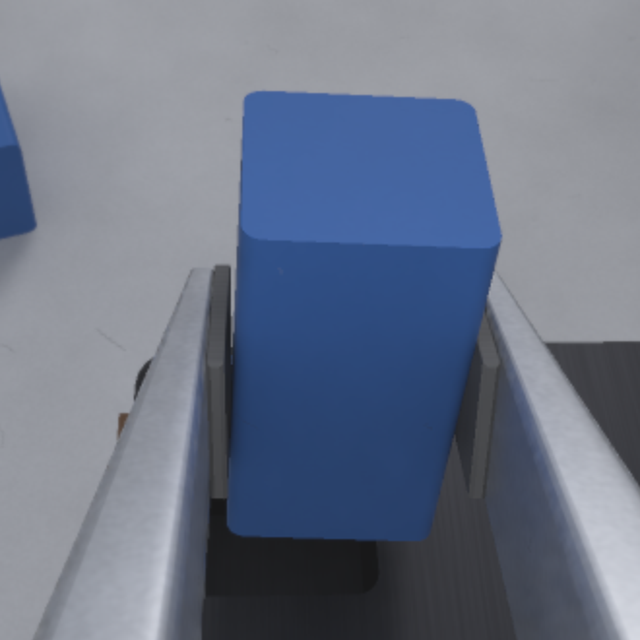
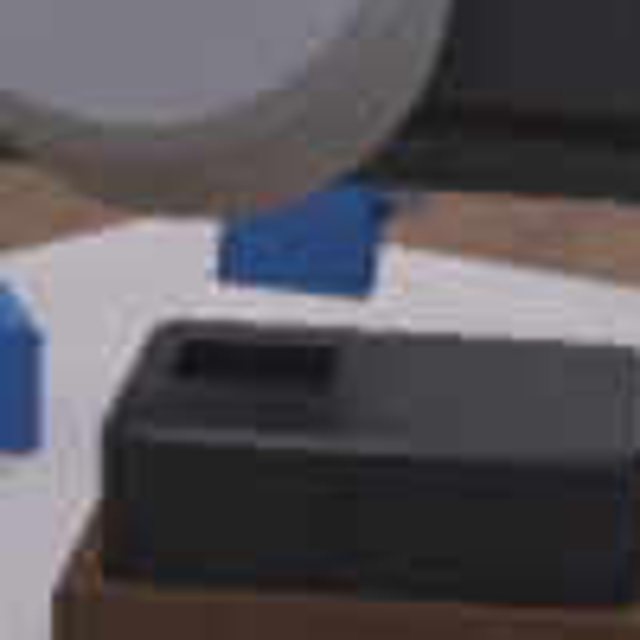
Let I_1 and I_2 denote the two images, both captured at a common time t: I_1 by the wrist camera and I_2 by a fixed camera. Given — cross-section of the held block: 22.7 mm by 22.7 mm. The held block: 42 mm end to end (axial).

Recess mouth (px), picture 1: (274, 506)
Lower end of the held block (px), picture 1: (326, 459)
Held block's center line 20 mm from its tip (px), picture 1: (342, 336)
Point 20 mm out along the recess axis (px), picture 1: (274, 411)
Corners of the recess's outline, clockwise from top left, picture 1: (178, 428), (366, 425), (380, 594), (171, 597)
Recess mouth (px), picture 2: (256, 361)
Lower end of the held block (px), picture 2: (297, 282)
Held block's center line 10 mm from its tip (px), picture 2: (303, 216)
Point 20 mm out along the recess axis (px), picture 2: (259, 232)
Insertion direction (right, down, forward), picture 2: [-0.07, 0.95, 0.31]
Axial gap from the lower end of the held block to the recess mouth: 13 mm
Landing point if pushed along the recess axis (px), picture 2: (294, 366)
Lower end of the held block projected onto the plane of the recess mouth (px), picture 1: (322, 519)
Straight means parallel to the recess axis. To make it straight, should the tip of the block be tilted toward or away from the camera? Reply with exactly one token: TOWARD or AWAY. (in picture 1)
AWAY
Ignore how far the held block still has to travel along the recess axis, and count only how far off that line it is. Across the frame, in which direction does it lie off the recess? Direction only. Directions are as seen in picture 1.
right
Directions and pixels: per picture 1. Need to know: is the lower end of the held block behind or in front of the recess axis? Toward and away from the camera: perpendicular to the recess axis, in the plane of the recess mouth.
In front
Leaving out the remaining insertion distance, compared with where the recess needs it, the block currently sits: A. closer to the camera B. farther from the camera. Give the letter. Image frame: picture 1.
A
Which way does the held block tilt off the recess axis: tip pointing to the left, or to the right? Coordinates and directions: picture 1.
Left
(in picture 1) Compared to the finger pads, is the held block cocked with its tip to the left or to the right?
Left
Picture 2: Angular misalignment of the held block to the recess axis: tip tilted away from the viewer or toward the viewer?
Toward
